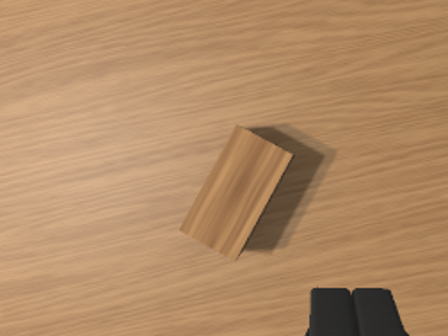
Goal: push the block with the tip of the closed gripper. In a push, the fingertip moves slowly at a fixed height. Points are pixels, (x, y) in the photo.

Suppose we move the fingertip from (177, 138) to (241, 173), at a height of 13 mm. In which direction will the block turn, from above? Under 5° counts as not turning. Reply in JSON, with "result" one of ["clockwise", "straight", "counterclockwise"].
{"result": "clockwise"}
